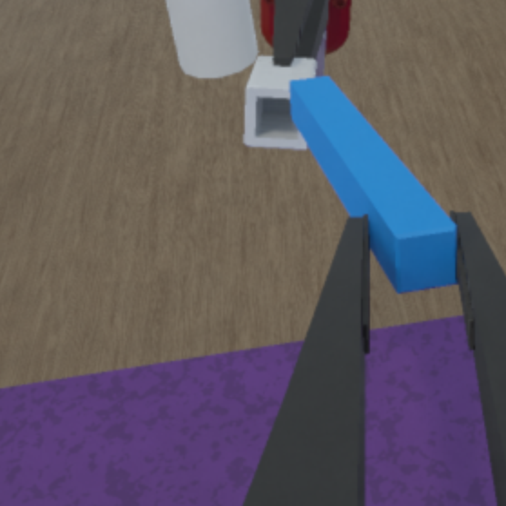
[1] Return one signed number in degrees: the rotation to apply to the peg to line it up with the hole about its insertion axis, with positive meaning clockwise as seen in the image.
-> 6.6
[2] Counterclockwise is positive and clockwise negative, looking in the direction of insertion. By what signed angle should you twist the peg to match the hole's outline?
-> -6.6°
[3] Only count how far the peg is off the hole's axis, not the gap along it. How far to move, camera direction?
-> 9.4 mm away from the camera.
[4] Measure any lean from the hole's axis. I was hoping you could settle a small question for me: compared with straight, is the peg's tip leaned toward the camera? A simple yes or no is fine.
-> No
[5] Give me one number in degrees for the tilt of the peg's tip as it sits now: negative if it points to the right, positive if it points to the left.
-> +12.9°
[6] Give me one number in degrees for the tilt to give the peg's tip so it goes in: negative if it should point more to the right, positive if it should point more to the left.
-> -12.9°
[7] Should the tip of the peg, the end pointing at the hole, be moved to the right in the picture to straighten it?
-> Yes
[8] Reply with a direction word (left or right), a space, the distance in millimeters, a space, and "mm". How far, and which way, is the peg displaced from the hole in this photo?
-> right 5.9 mm
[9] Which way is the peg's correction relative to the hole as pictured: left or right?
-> Left
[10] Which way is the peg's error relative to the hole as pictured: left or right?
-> Right
